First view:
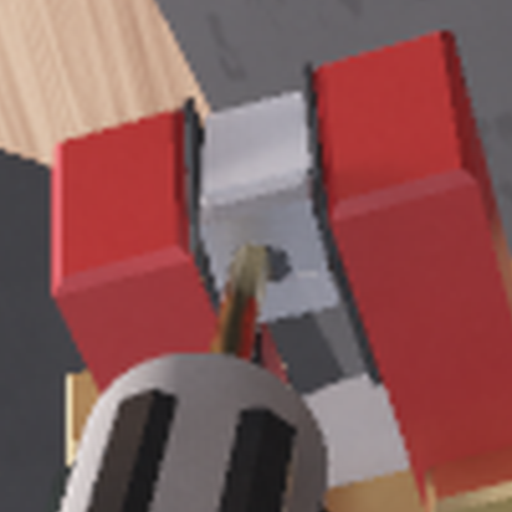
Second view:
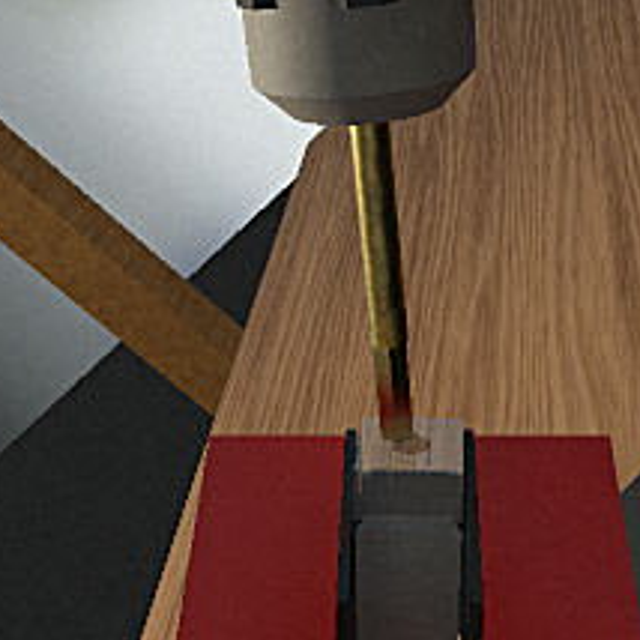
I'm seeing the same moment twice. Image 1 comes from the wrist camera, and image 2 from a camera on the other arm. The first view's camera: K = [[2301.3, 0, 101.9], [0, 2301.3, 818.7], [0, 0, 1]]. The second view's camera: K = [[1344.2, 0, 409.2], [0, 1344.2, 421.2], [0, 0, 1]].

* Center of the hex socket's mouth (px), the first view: (269, 266)
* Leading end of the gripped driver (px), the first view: (252, 259)
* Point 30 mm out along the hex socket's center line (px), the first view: (268, 444)
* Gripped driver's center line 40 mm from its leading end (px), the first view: (197, 495)
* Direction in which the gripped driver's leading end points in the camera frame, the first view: [0.16, -0.64, 0.75]
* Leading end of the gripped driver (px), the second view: (398, 435)
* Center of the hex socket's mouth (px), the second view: (410, 444)
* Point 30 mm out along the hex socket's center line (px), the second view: (413, 143)
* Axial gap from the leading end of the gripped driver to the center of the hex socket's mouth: 0.3 mm
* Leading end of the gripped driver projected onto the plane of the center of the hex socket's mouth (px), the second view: (398, 437)
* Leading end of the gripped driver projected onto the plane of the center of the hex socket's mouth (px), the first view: (252, 258)

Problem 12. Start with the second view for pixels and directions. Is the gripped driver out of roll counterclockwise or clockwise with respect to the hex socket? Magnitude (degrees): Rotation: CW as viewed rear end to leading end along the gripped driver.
Can't tell exactly from this view: somewhere between 8° clockwise and 25° counterclockwise. I'd look again from closer, or from another side.

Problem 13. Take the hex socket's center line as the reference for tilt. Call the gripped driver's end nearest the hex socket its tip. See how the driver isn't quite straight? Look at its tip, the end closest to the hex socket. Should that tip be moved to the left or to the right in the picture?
Left

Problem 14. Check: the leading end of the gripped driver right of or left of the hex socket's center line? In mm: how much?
Left, 1.2 mm

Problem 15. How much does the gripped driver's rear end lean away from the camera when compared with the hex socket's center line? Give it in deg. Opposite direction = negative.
3

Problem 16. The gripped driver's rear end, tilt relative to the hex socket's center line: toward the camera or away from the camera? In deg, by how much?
Away, 3°

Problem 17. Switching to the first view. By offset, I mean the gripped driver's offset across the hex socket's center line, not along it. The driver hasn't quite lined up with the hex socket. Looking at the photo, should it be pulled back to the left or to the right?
It should be pulled back to the right.

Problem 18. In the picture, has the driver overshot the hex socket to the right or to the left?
It has overshot to the left.

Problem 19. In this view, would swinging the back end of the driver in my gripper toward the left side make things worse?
Yes

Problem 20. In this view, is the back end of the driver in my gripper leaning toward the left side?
Yes

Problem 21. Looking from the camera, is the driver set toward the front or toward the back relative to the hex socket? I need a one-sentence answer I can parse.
It is set toward the front.

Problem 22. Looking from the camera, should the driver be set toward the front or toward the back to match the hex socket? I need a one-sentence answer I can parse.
It should be set toward the back.
